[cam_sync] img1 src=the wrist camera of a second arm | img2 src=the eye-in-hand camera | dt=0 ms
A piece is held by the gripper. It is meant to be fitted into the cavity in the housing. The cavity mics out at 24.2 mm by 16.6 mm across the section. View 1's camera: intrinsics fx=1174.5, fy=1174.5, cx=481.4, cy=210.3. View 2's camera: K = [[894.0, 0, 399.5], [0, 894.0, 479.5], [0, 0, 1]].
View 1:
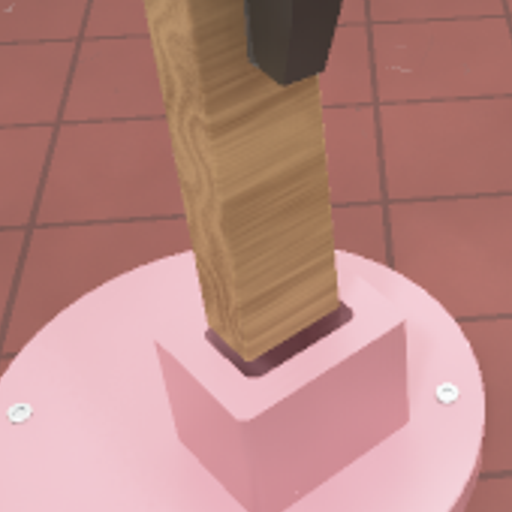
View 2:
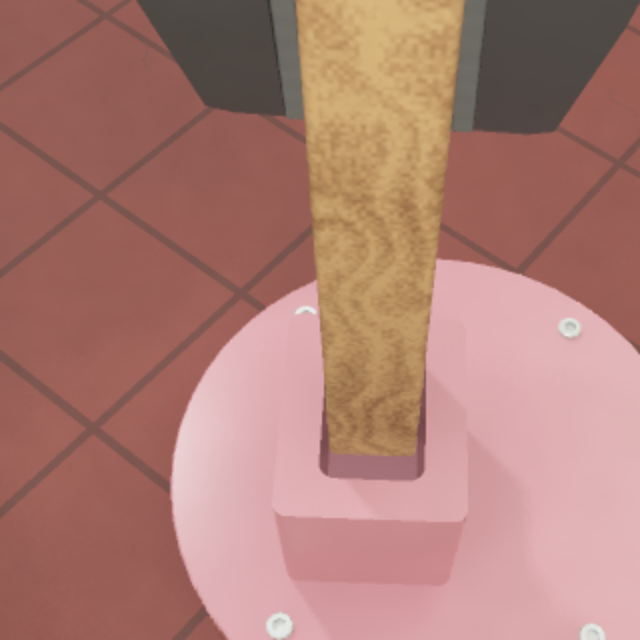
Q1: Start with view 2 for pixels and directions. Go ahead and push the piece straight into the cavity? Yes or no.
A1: Yes. It's lined up and straight, so guide it straight in.
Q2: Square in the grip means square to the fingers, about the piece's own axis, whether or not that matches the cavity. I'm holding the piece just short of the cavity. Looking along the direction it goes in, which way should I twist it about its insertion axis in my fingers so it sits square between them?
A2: Clockwise
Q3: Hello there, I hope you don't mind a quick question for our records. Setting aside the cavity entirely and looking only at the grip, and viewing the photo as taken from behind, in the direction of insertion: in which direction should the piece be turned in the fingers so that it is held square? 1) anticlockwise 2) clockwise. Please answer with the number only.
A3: 2
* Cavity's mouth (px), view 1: [280, 324]
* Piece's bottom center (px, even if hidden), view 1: [274, 317]
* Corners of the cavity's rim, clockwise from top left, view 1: [199, 332], [305, 271], [359, 315], [251, 382]
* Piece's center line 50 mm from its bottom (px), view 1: [242, 90]
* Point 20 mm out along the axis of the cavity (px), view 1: [268, 243]
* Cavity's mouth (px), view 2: [374, 412]
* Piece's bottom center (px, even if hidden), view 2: [374, 399]
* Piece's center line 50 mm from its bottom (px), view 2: [379, 160]
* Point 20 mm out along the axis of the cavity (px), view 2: [376, 340]
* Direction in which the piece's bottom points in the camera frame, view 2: [-0.04, 0.44, 0.90]
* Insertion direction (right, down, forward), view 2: [-0.04, 0.44, 0.90]
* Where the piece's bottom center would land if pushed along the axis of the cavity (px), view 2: [374, 407]
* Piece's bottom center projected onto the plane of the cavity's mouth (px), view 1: [276, 326]
